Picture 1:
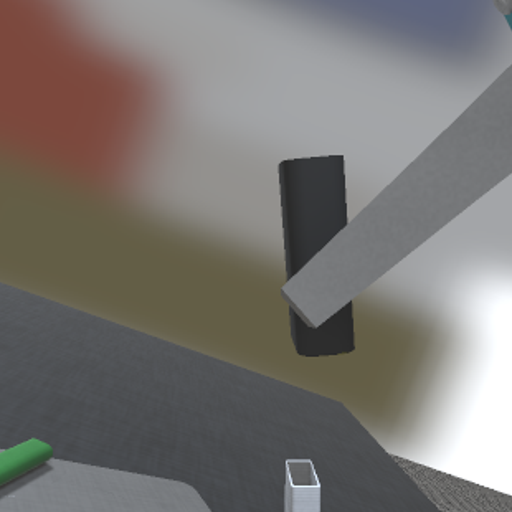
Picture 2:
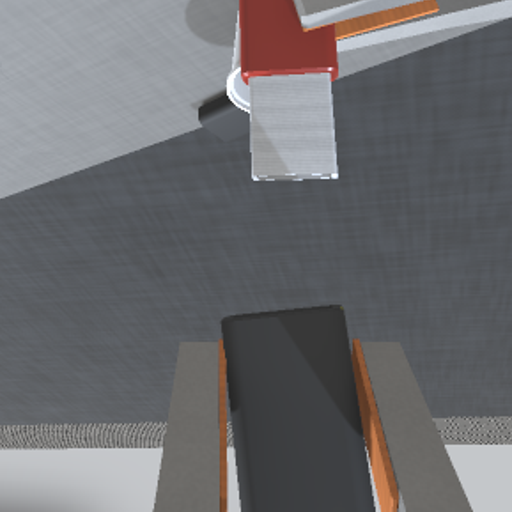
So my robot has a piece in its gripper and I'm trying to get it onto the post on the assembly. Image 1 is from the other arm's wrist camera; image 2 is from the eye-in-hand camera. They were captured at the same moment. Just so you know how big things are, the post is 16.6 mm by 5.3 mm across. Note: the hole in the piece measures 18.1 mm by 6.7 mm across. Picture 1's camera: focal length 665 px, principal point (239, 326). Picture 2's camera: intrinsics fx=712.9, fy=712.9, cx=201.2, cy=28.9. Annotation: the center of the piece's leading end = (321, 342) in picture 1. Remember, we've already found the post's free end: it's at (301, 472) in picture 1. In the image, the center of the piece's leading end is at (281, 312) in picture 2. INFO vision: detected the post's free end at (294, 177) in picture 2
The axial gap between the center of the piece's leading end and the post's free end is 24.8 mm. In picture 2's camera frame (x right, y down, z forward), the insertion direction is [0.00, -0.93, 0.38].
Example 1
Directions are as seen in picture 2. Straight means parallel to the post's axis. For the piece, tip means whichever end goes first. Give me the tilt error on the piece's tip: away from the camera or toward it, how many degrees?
Toward the camera, 5°

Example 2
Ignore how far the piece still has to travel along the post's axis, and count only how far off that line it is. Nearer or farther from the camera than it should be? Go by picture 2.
nearer

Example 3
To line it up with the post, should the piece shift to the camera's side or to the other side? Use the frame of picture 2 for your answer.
the other side

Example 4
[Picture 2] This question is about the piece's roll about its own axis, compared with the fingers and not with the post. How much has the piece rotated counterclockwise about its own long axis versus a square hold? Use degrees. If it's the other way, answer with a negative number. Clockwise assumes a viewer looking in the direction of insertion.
7

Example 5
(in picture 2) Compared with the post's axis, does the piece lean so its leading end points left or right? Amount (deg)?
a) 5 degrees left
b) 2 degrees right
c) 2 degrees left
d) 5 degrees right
a

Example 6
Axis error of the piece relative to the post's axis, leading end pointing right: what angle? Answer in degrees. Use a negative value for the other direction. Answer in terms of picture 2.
-5

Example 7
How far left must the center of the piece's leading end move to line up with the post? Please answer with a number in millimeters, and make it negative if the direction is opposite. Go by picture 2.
-4

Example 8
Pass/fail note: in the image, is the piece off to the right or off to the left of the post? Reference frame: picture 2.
Off to the left
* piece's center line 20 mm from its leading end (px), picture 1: (314, 239)
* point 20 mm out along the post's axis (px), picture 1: (302, 370)
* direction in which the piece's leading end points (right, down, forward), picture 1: [0.09, 0.98, 0.19]
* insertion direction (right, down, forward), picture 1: [0.00, 1.00, 0.10]
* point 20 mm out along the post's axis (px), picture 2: (300, 284)
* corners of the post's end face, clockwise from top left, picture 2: (251, 176), (337, 173), (337, 178), (254, 180)
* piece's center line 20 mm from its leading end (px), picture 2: (298, 436)
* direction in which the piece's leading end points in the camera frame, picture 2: [-0.11, -0.94, 0.31]
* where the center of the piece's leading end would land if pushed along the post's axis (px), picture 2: (276, 174)
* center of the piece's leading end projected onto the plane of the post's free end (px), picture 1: (319, 467)

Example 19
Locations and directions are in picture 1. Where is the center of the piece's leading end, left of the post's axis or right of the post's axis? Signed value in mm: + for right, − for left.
3

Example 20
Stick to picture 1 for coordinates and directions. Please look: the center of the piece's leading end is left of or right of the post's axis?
right
